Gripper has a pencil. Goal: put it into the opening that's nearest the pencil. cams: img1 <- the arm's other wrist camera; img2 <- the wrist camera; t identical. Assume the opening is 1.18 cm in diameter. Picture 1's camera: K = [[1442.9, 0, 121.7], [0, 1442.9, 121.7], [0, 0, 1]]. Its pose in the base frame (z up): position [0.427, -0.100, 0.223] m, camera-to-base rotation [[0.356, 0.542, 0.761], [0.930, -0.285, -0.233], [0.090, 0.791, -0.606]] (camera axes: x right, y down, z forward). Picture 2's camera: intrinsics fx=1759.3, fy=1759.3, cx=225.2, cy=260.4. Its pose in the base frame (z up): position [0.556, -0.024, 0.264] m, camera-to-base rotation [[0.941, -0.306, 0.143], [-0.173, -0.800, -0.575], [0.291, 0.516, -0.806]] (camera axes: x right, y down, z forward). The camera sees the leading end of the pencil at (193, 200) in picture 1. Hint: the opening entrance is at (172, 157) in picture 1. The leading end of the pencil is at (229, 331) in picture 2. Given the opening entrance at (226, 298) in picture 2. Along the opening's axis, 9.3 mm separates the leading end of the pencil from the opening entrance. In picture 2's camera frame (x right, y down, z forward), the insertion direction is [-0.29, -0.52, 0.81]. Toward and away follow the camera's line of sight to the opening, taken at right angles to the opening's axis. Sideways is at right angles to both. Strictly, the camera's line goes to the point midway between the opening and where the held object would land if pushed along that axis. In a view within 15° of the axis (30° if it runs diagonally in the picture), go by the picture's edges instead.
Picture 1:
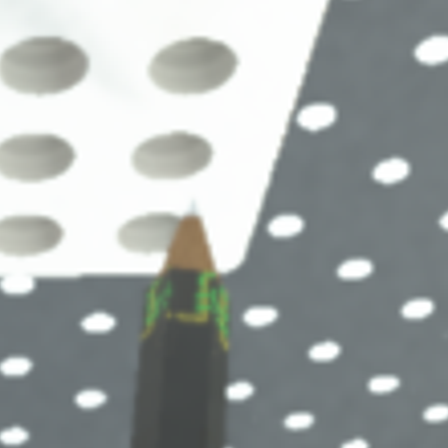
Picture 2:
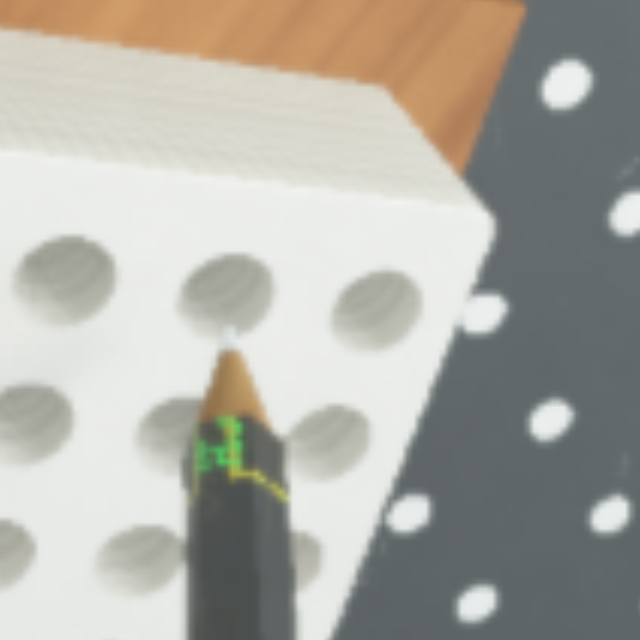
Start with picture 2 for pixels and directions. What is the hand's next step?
Swing the pencil's rear end 17 degrees right, pivoting on its leading end. Move the pencil 1 mm right and 3 mm away from the camera. Then slide it straight in.
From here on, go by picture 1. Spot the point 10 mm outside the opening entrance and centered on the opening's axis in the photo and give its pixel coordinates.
(180, 217)
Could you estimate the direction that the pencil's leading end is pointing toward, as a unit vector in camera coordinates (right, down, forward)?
[0.08, -0.62, 0.78]
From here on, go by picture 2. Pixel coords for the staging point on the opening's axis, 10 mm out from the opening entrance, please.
(253, 347)
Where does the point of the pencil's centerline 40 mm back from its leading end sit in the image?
(240, 629)
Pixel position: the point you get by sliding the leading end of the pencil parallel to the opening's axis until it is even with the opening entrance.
(204, 285)
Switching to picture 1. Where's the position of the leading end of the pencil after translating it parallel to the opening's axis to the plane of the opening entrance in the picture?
(185, 143)
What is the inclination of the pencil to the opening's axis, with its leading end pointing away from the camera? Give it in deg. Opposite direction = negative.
15
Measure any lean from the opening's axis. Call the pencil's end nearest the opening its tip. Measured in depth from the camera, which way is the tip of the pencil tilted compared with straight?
Away from the camera
